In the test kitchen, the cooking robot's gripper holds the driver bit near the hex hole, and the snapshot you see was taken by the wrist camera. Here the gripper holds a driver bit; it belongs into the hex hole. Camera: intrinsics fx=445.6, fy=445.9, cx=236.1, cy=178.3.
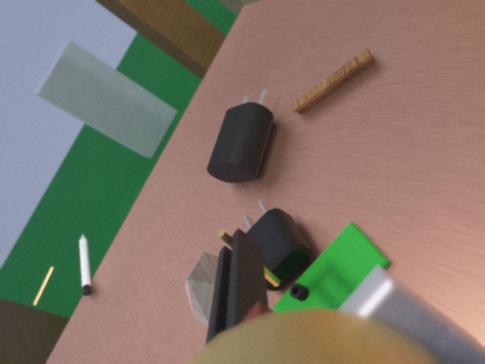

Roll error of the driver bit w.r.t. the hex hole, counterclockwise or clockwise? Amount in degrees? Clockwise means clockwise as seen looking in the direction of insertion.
Hard to tell from this view: somewhere between 3 degrees clockwise and 36 degrees counterclockwise. A closer look or another angle would help.
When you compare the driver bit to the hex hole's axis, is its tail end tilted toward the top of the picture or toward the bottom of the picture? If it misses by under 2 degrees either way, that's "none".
Up
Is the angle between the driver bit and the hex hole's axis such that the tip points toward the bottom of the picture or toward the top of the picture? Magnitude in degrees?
12 degrees down
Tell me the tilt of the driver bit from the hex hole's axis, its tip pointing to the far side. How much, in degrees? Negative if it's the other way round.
+3
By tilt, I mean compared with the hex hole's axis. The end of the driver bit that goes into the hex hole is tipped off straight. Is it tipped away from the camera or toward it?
away
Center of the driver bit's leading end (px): (277, 282)
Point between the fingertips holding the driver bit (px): (240, 247)
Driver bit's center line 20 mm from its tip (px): (252, 260)
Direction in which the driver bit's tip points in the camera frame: [0.58, 0.60, 0.54]
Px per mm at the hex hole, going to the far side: 1.6
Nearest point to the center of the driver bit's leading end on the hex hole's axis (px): (277, 281)
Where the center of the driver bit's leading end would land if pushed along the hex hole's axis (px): (295, 291)
